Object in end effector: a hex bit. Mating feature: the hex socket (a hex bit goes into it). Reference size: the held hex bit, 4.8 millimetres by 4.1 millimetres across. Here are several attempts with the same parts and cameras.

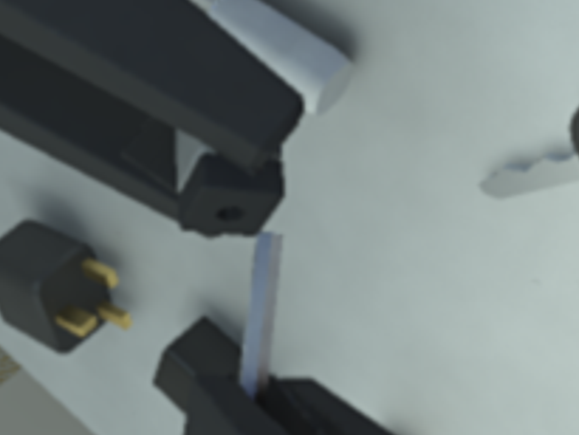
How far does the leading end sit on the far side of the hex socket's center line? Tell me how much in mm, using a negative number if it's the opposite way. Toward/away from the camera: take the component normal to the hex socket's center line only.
2

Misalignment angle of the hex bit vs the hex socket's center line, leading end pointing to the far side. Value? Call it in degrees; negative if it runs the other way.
-7

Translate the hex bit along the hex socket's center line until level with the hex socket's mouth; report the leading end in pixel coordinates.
(268, 216)

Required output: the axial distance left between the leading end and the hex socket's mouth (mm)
4 mm

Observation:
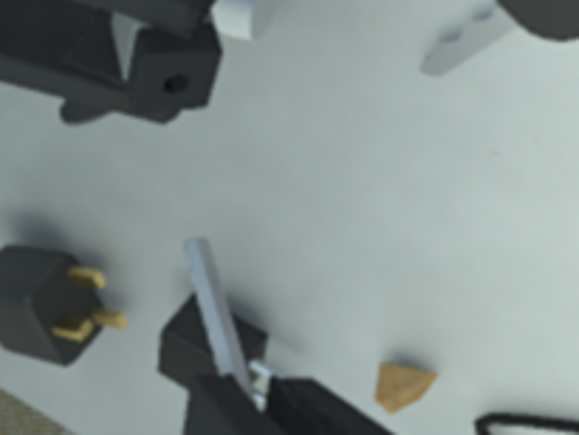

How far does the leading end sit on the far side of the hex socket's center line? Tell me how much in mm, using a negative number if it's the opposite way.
7

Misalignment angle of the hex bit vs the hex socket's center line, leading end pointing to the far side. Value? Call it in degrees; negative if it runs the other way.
-11

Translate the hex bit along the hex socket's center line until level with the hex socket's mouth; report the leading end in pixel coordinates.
(164, 115)

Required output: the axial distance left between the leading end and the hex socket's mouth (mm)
28 mm

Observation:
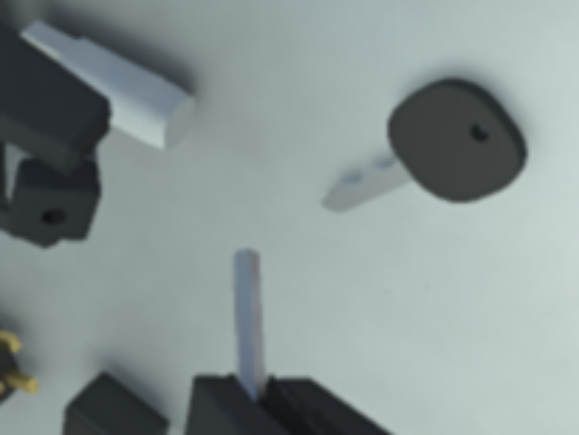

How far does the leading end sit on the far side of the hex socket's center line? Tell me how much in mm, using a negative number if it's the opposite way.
11

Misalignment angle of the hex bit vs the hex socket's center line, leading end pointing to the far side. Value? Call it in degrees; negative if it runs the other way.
3

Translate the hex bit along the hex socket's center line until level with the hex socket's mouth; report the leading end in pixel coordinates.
(240, 225)

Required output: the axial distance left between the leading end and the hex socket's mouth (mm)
6 mm

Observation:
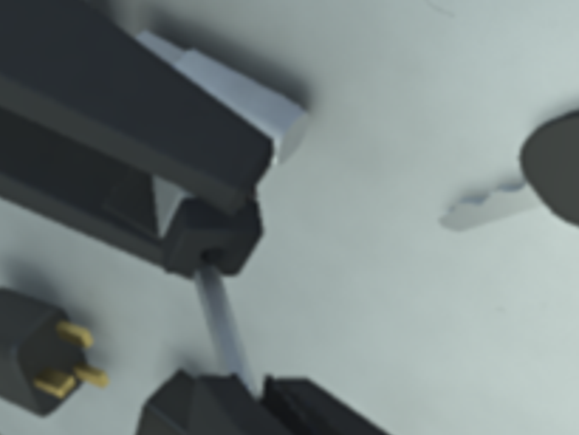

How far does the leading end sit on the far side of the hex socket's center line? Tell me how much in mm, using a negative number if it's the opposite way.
4

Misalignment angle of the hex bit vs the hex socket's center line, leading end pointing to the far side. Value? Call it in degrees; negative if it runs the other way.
13

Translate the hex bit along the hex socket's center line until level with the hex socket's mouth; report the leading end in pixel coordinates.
(205, 267)

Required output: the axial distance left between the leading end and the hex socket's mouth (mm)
1 mm

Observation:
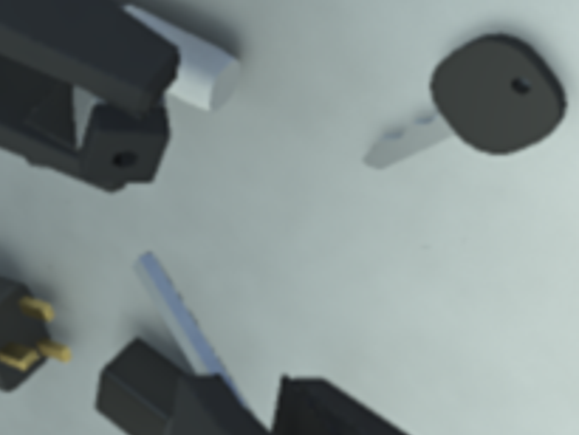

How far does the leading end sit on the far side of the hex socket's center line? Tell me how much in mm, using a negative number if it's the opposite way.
-4

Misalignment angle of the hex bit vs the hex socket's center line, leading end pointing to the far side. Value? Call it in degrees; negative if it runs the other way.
-9

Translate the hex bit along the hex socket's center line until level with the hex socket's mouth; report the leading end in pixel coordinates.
(129, 145)

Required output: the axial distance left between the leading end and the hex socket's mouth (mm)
25 mm

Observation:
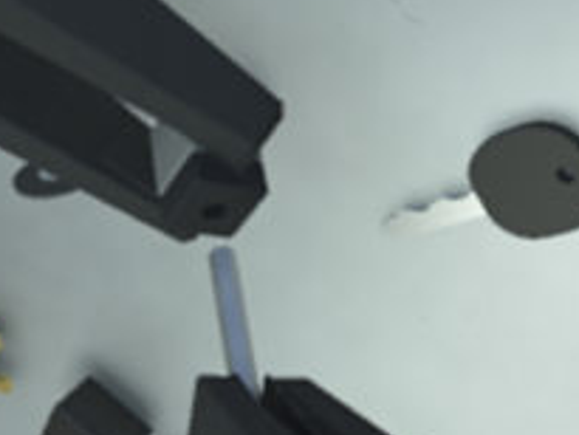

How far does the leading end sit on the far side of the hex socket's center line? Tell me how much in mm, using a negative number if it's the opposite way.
0

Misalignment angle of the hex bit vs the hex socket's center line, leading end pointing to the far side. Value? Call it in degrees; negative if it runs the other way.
0

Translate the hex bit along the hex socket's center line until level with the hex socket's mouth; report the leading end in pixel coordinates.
(214, 212)

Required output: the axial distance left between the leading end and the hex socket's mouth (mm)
9 mm

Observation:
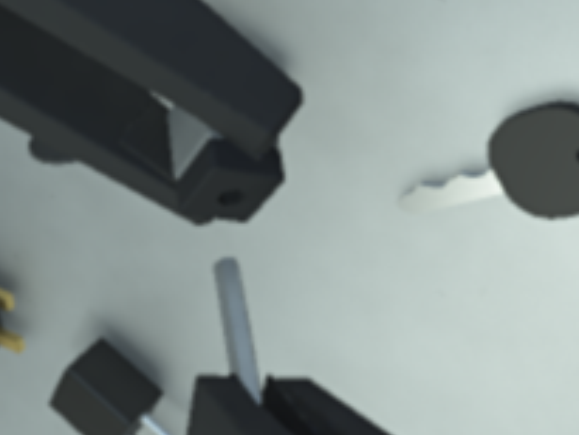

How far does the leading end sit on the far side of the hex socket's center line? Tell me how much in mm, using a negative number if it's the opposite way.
4

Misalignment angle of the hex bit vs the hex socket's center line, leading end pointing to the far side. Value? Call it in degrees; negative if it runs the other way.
10

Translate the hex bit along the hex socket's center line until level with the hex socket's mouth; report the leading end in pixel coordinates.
(219, 211)

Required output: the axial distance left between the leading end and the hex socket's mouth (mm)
11 mm
